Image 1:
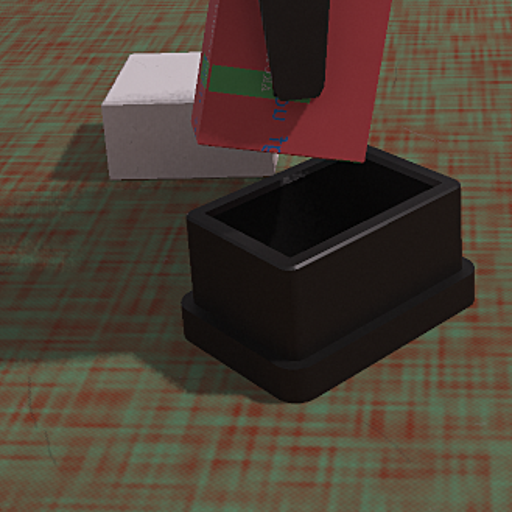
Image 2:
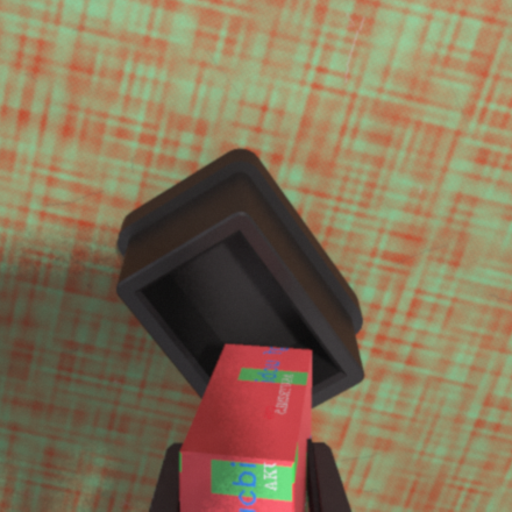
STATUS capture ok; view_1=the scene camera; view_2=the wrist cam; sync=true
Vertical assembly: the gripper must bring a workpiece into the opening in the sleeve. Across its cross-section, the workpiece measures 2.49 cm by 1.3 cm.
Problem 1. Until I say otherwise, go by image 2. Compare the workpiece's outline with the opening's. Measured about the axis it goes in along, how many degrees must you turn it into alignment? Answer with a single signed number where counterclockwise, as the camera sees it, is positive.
+32.7 degrees
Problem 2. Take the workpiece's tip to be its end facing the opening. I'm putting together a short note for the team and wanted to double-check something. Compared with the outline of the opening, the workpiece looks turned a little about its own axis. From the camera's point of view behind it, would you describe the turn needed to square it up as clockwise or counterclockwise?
Counterclockwise
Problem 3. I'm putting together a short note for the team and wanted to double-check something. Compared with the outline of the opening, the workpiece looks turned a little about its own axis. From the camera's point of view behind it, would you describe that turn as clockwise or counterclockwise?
Clockwise
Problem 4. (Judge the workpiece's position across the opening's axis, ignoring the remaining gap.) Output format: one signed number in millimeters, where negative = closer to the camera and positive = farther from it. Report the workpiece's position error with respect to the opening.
7.7
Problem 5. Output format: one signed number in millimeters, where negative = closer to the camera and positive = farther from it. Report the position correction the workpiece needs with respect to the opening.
-7.7
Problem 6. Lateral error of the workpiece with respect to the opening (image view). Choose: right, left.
Right
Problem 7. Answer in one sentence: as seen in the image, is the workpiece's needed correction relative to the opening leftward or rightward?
Its needed correction is leftward.
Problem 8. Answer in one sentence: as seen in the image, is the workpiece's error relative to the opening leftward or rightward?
Its error is rightward.
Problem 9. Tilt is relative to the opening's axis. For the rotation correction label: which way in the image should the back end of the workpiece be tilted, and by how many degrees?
Right, 8.4°
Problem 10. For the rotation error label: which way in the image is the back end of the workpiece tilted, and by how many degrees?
Left, 8.4°
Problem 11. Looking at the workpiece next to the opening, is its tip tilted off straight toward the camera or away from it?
Its tip is tilted off away from the camera.
